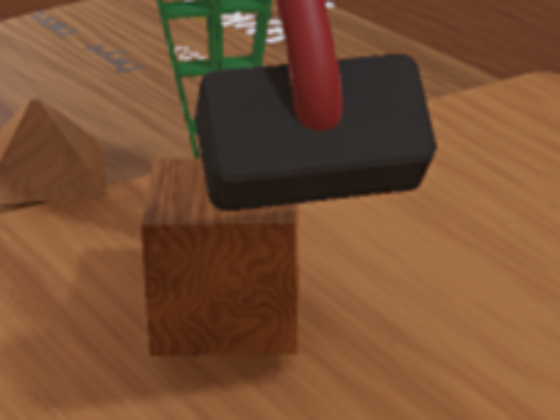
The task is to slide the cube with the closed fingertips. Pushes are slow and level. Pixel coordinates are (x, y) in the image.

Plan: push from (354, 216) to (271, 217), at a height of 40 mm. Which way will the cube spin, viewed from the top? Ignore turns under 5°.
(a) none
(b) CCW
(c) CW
a
